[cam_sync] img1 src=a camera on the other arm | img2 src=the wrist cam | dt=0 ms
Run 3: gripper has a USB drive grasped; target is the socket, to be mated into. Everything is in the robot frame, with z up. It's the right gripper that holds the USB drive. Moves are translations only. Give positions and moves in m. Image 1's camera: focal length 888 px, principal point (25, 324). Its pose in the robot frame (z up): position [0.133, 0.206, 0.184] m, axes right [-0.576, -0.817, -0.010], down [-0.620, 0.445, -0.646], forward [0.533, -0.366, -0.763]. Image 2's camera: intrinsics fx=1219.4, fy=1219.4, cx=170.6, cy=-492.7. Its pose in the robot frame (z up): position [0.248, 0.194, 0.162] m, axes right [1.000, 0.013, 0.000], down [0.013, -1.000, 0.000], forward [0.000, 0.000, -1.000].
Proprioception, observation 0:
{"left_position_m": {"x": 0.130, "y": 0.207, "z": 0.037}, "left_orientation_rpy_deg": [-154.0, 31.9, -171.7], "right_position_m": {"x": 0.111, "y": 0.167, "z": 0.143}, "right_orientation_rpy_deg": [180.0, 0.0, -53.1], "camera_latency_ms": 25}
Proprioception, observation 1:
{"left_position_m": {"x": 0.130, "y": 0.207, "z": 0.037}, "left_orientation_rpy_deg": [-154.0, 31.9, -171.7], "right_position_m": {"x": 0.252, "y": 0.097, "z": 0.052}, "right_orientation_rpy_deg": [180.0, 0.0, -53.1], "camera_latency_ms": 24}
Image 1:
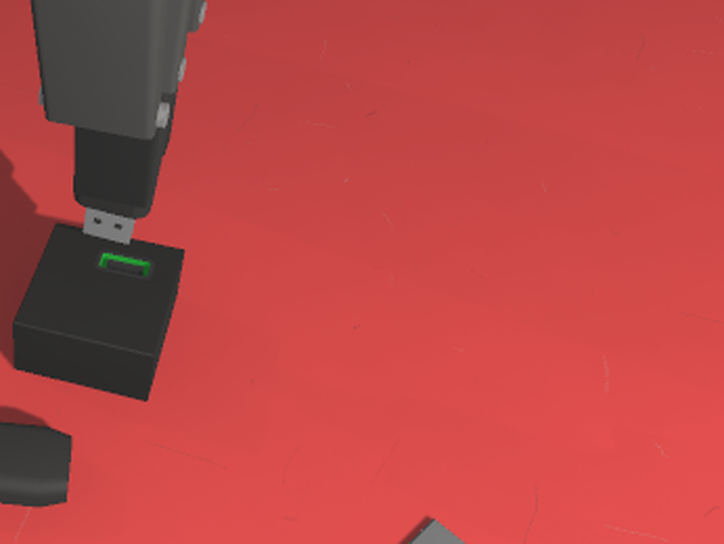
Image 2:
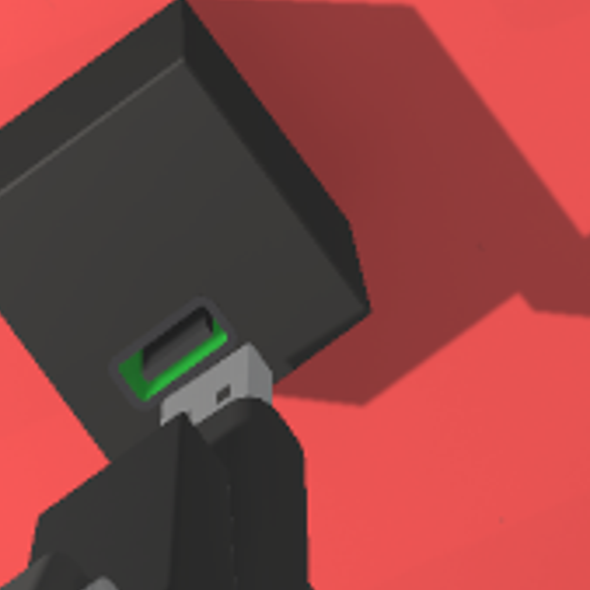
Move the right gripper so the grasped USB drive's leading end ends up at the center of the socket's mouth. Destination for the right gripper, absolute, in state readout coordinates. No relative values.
{"x": 0.247, "y": 0.095, "z": 0.043}
